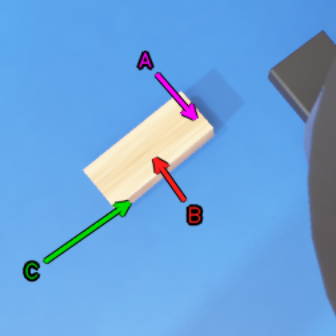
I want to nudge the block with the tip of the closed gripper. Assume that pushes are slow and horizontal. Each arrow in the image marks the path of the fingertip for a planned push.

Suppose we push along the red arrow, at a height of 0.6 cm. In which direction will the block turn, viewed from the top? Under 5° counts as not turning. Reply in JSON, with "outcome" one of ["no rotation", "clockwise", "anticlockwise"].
{"outcome": "no rotation"}
